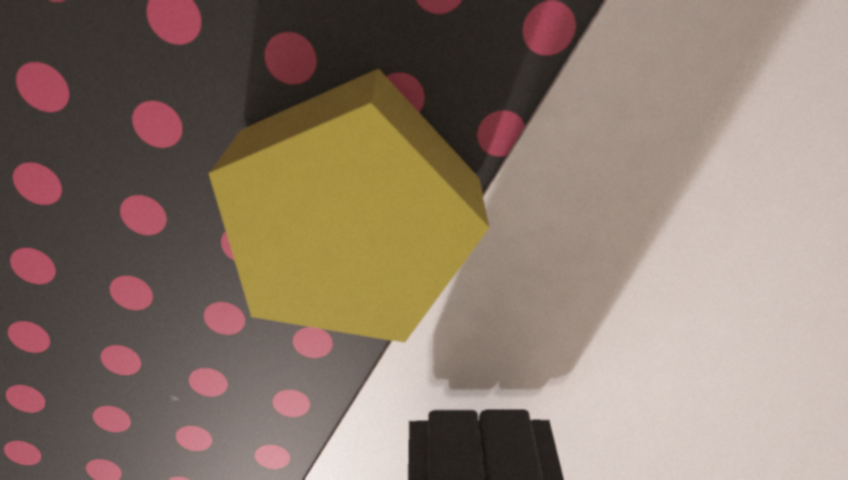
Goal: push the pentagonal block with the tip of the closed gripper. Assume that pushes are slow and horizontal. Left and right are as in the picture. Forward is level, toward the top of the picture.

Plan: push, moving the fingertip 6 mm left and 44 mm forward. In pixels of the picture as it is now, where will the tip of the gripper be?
[450, 225]

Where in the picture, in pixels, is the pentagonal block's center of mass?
[351, 213]

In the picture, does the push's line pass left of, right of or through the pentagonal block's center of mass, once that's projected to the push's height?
Right of it

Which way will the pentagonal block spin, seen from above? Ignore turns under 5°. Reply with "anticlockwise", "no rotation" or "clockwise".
anticlockwise

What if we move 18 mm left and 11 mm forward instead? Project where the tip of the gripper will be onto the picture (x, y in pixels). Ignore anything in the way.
[377, 386]
